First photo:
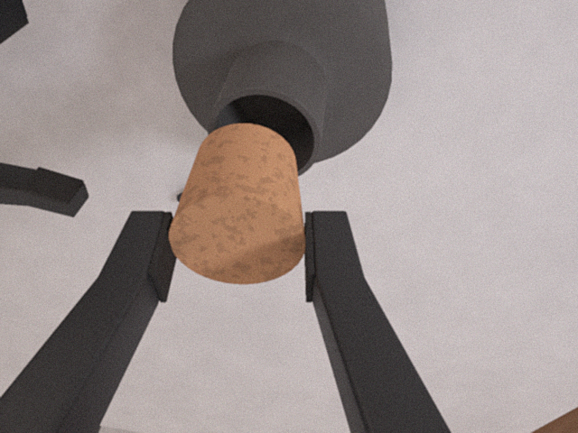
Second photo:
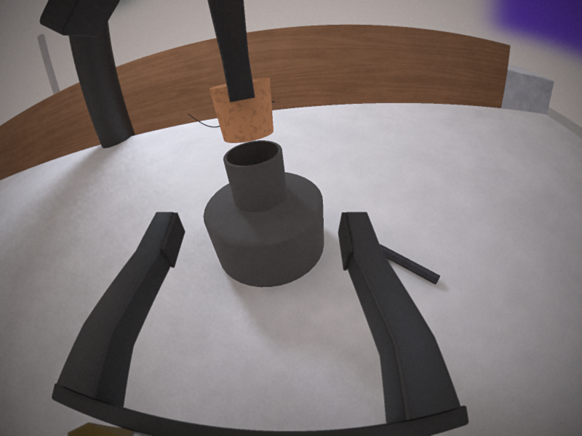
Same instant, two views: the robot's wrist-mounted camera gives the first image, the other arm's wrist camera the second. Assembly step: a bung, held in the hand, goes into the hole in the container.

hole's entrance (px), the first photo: (263, 140)
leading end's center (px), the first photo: (246, 165)
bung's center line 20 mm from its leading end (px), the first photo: (241, 215)
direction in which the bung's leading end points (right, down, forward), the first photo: [0.00, -0.72, 0.69]
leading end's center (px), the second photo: (248, 134)
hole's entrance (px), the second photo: (252, 152)
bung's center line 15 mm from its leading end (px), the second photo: (243, 109)
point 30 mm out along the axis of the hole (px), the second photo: (243, 104)
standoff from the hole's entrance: 13 mm
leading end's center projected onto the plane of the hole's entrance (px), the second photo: (252, 154)
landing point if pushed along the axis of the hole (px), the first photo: (254, 139)
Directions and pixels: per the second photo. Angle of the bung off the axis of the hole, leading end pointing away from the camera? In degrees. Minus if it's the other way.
-7
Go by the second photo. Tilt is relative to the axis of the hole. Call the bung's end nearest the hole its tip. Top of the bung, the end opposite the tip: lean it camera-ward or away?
Camera-ward
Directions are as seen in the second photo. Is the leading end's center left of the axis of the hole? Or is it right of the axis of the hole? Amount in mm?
0 mm
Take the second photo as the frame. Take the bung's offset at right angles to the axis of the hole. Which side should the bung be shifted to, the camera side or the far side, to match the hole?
The far side, 3 mm.
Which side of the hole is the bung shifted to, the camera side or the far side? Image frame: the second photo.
The camera side, 3 mm.
